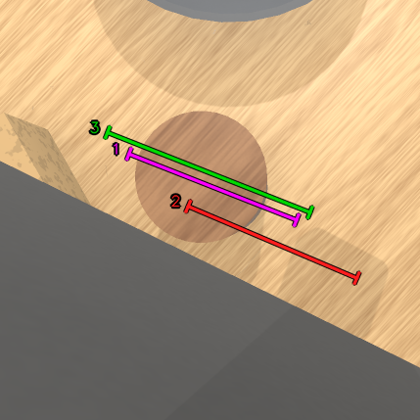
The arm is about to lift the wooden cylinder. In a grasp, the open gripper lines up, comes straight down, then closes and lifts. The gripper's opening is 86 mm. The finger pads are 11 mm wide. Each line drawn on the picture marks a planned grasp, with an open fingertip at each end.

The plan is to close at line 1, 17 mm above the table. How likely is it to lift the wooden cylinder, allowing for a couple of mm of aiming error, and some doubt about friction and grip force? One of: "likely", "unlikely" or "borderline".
likely
